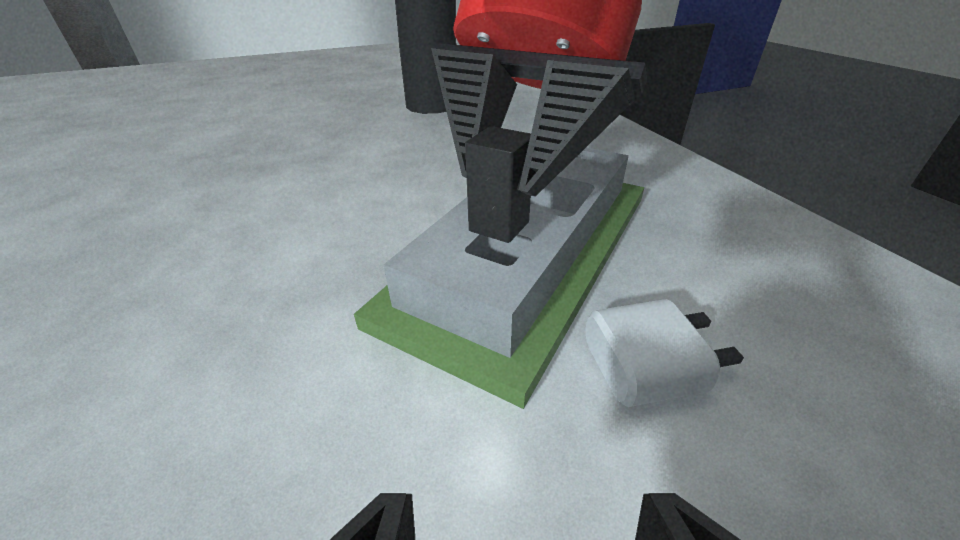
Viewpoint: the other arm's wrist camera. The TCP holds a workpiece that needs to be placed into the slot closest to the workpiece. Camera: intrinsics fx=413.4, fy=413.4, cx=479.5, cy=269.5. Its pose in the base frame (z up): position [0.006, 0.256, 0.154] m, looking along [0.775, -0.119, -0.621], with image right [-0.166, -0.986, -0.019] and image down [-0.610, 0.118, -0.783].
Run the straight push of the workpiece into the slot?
Yes. It's lined up and straight, so push it straight in.
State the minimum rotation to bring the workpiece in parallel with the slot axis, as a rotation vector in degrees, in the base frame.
[0, 0, 0]
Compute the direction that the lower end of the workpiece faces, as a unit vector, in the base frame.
[0.00, 0.00, -1.00]
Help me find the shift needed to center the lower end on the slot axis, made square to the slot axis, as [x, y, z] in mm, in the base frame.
[0.0, 0.1, 0.0]
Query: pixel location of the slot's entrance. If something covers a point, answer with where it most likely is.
x=498, y=245
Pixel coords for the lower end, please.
x=499, y=225
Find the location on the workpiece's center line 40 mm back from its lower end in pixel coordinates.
x=500, y=143
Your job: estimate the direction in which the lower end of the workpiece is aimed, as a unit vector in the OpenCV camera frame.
[0.02, 0.78, 0.62]
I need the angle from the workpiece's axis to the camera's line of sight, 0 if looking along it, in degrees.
58°
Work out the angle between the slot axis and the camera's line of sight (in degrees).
55°
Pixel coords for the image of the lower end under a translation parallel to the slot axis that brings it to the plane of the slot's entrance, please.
x=499, y=245
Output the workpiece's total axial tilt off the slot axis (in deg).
0°
